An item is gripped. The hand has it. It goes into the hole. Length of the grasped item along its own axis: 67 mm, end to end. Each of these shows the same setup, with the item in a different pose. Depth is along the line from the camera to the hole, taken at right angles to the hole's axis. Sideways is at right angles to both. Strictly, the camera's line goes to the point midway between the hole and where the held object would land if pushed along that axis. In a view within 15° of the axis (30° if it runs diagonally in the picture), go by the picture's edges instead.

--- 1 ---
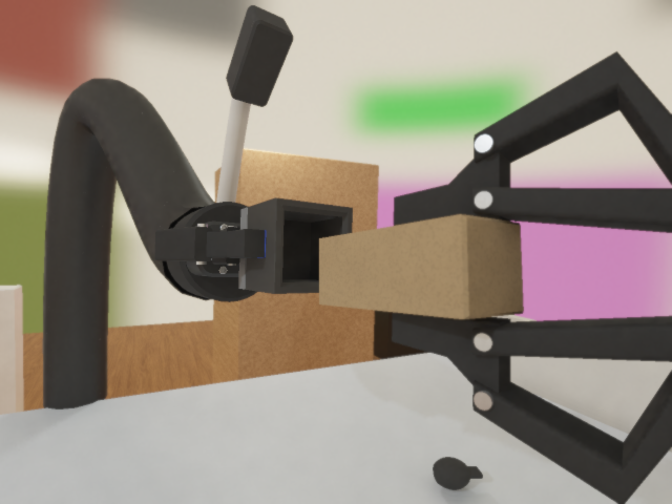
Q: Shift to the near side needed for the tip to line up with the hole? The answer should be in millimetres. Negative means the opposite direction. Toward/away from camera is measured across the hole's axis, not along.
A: -0.6

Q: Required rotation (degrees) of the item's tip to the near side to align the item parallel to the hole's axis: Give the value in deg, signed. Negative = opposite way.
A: 0

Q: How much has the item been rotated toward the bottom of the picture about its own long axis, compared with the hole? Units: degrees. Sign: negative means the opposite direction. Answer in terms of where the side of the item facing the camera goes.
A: 0

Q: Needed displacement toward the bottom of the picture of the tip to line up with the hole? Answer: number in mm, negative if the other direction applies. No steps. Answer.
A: -10.5

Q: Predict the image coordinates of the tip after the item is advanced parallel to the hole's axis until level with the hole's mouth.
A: (315, 270)

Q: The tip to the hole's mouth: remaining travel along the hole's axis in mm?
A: 22.6 mm

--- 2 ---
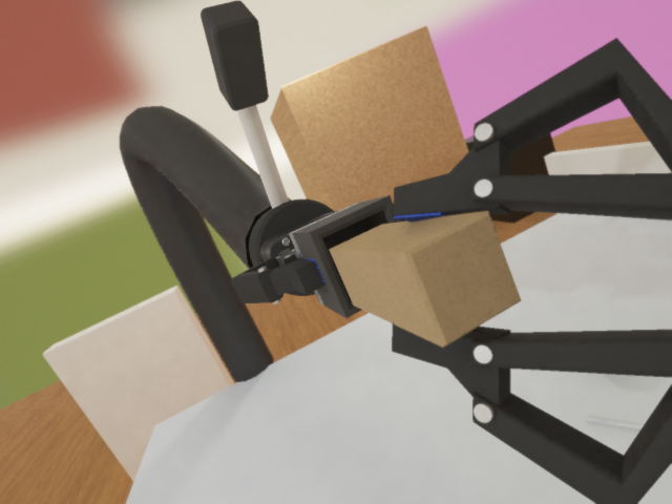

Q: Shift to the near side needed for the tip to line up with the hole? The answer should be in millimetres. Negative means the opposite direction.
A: -4.2

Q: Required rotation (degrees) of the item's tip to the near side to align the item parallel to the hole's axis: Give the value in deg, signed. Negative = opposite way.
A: 2

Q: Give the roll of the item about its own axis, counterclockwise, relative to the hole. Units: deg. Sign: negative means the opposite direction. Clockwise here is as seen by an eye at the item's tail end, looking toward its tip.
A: 0

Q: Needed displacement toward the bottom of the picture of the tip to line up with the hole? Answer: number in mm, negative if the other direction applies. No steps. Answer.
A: -3.6

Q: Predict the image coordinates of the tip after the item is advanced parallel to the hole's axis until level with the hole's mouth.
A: (358, 262)

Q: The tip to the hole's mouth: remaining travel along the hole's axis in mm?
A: 9.2 mm

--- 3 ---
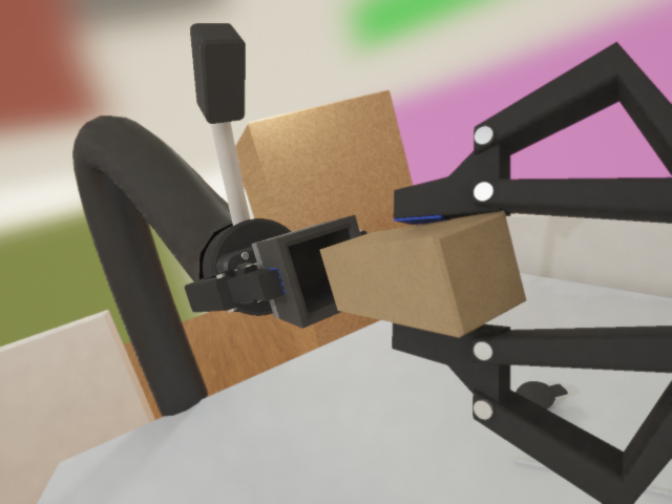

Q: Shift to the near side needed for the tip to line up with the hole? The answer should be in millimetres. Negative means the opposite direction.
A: 1.4

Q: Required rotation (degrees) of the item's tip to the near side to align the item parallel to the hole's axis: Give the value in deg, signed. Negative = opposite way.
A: 0

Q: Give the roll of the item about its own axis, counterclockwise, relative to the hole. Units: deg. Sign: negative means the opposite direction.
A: 0

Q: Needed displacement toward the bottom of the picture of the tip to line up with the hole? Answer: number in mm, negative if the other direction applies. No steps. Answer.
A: -0.2

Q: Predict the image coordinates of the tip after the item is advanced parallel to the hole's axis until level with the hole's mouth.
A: (333, 269)

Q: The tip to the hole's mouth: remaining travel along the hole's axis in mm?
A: 20.0 mm

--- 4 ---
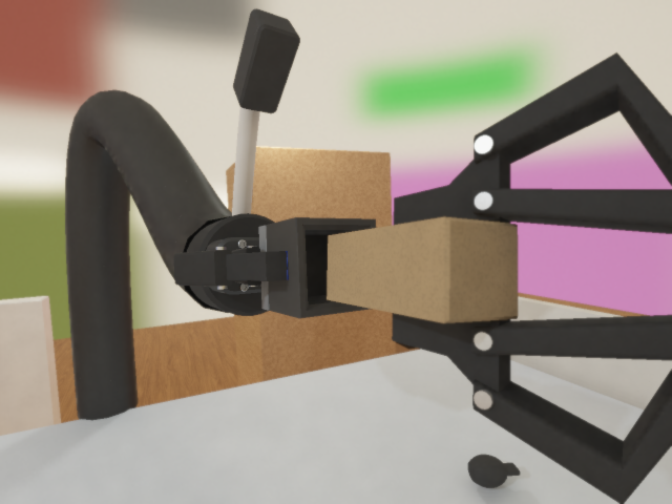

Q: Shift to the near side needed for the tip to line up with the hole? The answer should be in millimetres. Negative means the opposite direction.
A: 0.1

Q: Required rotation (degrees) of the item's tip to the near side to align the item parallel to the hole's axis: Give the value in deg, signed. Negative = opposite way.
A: 5

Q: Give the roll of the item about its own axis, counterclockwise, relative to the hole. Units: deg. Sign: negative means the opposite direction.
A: -4

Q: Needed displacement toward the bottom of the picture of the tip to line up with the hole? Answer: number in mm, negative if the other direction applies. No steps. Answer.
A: -1.1

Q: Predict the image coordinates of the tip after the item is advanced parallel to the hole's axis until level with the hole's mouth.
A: (340, 267)

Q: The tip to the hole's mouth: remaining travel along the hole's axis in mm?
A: 10.2 mm

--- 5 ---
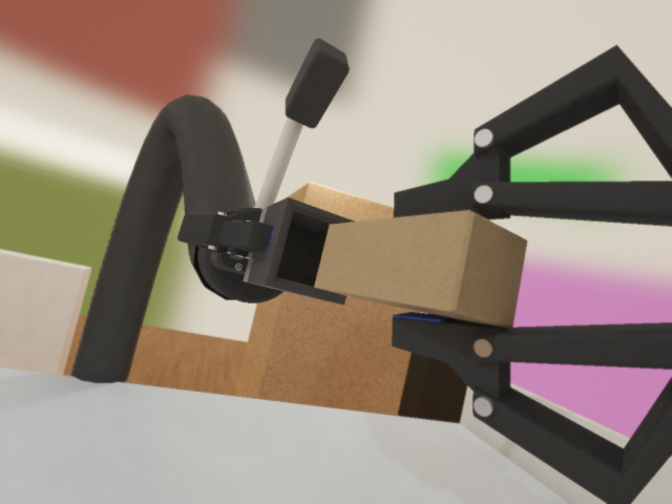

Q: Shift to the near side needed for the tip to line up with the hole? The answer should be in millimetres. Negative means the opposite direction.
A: 1.2

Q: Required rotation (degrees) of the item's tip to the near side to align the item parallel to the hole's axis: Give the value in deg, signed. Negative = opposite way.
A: -6

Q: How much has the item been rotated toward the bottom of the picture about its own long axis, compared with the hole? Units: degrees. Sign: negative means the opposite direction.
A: 0

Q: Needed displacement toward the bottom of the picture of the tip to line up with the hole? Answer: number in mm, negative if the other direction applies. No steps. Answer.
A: -5.2

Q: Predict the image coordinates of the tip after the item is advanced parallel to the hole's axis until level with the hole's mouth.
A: (320, 263)

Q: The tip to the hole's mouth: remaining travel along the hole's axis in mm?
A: 26.6 mm

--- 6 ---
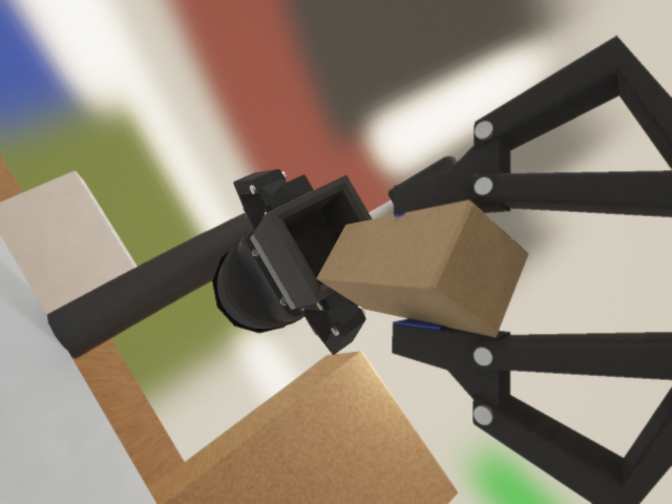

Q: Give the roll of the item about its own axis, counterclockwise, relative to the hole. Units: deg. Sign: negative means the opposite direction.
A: 31

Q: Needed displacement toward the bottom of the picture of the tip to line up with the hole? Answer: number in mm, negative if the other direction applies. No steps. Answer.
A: -16.1

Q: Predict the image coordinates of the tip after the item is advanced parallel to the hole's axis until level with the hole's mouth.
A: (351, 268)

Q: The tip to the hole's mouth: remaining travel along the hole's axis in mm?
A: 3.4 mm

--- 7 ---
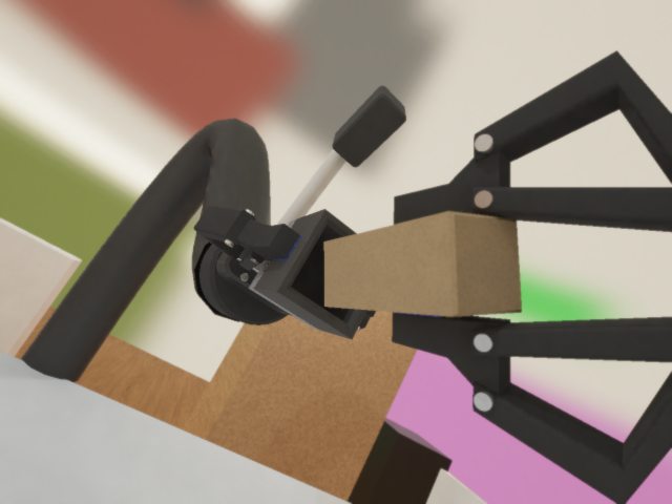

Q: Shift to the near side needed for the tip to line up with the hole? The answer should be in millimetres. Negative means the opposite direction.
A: -0.1

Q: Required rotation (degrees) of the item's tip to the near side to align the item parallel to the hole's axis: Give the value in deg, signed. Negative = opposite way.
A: -1

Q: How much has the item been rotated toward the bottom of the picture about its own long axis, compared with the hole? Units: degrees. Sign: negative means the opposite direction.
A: 31

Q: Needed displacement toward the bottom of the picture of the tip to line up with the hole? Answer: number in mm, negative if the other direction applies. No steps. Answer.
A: 0.1

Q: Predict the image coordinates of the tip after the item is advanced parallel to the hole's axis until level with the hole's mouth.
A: (338, 274)

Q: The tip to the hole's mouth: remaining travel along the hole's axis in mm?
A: 10.3 mm

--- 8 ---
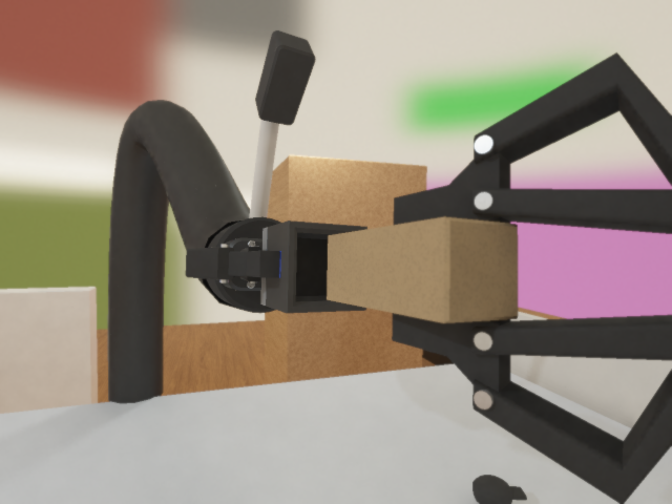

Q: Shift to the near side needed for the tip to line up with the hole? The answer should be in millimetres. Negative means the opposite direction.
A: 0.0

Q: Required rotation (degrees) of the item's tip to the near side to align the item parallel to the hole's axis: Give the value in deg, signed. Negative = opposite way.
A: 0

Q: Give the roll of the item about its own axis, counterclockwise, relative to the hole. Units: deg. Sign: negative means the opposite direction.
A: 0

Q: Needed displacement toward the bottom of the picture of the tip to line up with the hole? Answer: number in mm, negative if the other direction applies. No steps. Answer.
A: 0.0

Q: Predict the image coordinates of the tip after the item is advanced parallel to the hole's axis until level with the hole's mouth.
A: (329, 267)

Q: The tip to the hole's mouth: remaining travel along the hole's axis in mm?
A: 23.6 mm
